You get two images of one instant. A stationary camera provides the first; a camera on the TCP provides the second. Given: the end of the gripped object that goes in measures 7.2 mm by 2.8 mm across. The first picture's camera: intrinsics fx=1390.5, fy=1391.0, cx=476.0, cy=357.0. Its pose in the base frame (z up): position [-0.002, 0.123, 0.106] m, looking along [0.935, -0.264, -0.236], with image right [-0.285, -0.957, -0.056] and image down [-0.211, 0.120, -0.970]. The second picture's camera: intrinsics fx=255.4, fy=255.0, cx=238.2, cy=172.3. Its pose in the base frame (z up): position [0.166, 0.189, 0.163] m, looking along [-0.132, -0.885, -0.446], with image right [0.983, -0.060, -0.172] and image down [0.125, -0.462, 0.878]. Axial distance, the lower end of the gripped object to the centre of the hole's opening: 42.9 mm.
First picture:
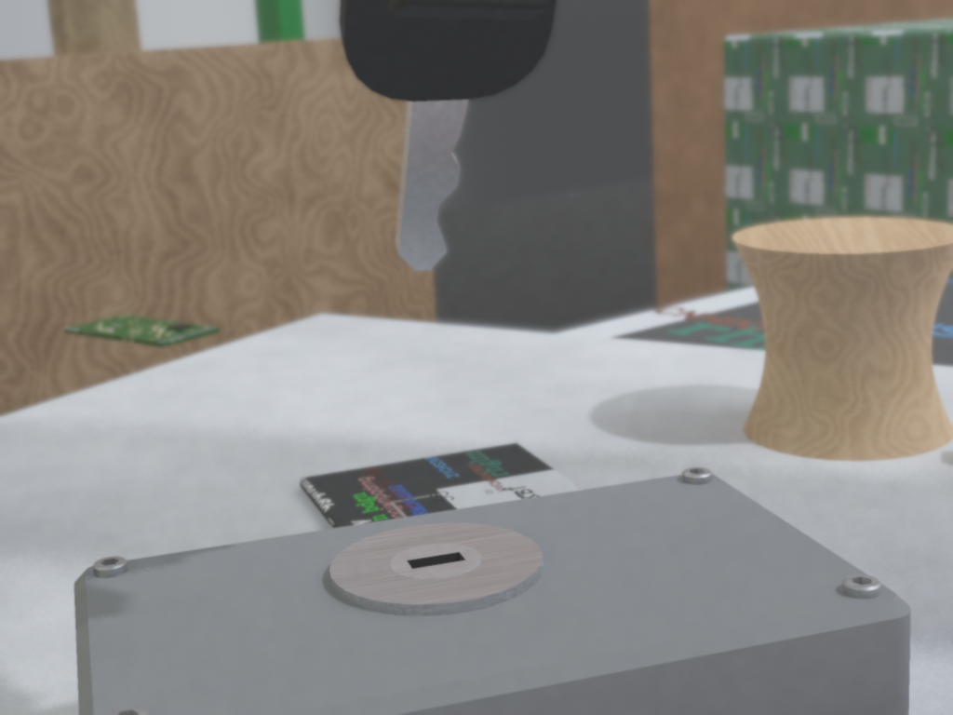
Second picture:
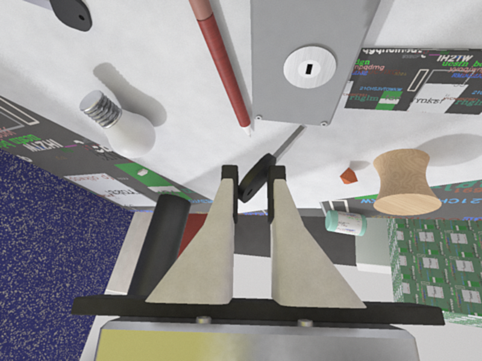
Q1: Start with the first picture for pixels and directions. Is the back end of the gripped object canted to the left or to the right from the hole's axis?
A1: Right
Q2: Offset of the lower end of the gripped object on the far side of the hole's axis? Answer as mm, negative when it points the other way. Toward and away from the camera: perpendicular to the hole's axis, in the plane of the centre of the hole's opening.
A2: 0.1
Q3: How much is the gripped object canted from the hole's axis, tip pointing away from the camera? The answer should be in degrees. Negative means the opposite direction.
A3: 30.5
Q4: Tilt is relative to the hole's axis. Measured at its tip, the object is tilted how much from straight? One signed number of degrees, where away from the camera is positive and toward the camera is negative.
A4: +30.5°
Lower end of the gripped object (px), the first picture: (421, 263)
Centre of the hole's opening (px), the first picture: (436, 560)
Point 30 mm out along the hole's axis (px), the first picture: (422, 356)
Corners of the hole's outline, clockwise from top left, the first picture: (406, 560), (459, 552), (465, 560), (412, 569)
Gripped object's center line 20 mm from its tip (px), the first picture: (434, 141)
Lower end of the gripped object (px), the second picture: (304, 126)
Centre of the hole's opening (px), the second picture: (309, 69)
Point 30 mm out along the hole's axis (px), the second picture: (306, 107)
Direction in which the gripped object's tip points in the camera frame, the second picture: [0.66, -0.69, 0.30]
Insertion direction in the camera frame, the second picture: [0.17, -0.88, 0.45]
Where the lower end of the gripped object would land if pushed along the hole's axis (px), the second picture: (308, 70)
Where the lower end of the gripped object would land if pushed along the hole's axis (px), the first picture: (441, 560)
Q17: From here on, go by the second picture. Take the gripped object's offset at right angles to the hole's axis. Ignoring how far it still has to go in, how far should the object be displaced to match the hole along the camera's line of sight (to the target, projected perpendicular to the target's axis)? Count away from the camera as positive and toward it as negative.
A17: -0.7 mm
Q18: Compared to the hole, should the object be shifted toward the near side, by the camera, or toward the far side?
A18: Toward the near side, 0.7 mm.
